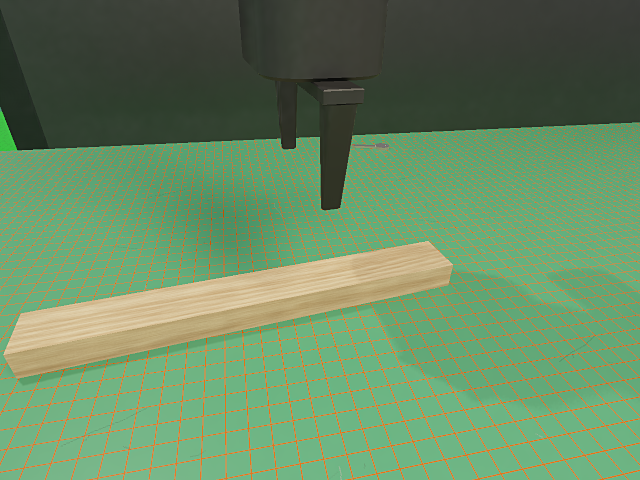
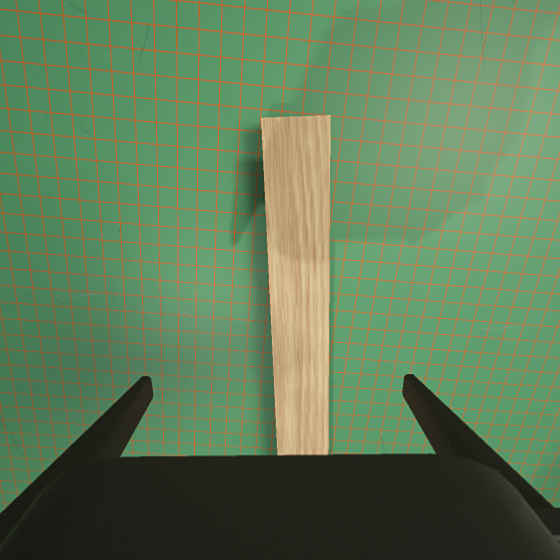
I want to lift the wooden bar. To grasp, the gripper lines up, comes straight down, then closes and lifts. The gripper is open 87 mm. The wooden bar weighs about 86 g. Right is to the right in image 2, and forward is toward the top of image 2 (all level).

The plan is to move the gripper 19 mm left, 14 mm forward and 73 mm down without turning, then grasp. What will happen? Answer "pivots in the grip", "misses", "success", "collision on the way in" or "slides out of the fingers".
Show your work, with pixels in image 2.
Open fingertips: (162, 284) and (322, 283)
Their height above the table: 10 mm
Way in: a finger hits the wooden bar at (327, 294).
Answer: collision on the way in

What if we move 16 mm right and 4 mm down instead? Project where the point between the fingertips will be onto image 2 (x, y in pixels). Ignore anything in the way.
(322, 377)

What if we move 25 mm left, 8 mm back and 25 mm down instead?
(218, 367)

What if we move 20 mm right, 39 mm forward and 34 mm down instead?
(327, 255)

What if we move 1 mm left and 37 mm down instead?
(276, 337)

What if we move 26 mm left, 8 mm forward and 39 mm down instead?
(219, 319)

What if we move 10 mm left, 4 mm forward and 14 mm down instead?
(252, 355)

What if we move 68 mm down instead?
(277, 311)

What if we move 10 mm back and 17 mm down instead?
(277, 382)
